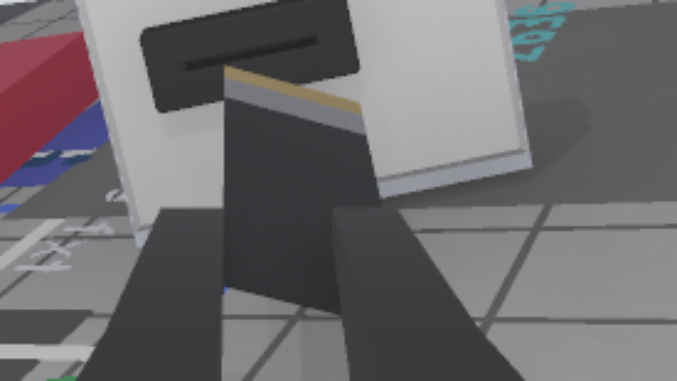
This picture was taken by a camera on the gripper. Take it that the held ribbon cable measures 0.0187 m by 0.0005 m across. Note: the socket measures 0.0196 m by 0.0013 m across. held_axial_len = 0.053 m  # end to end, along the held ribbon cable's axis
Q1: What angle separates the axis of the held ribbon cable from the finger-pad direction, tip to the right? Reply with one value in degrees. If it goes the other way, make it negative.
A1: 0

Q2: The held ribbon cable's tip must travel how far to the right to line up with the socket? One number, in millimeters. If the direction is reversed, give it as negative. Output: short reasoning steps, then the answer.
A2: Tip at (292, 85), socket at (250, 54)
Gap along the axis ≈ 17.6 mm
Pushed straight in, it lands at (287, 52)
Its miss has a component of 37.3 px to the right
Scale that way ≈ 6.88 px/mm
Offset = 37.3 / 6.88 = 5.4 mm
=> -5.4

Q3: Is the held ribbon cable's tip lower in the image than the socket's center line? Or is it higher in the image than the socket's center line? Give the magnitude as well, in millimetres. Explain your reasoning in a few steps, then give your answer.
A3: Tip at (292, 85), socket at (250, 54)
Gap along the axis ≈ 17.6 mm
Pushed straight in, it lands at (287, 52)
Its miss has a component of 1.6 px toward the top of the picture
Scale that way ≈ 6.65 px/mm
Offset = 1.6 / 6.65 = 0.2 mm
=> higher, 0.2 mm

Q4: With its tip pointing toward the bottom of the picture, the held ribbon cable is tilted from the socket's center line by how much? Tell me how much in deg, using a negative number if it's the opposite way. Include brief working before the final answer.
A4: Tip at (292, 85)
50 mm back along its center line: (315, 290)
If it were straight, that would be at (312, 227)
The difference has a component of 64.7 px toward the bottom of the picture
At about 9.6 px/mm, that's 64.7 / 9.6 = 6.7 mm
Its rear end leans asin(6.7 / 50) = 8° that way, so its tip points toward the top of the picture
=> -8

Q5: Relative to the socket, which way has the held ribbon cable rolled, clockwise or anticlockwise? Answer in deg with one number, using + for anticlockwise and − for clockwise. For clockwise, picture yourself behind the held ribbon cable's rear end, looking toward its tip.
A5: -29

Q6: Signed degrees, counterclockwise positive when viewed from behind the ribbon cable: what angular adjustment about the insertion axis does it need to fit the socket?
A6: +29

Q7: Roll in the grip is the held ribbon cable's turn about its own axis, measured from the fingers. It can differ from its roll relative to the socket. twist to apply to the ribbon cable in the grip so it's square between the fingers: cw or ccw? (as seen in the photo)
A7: ccw

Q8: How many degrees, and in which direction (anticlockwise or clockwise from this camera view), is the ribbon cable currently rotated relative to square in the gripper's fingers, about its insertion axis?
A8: 17°, clockwise

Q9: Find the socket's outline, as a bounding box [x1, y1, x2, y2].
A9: [183, 36, 317, 72]

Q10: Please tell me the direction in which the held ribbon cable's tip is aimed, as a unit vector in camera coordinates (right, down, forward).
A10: [-0.03, -0.37, 0.93]

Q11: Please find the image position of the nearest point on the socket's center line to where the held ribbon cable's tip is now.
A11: (251, 87)
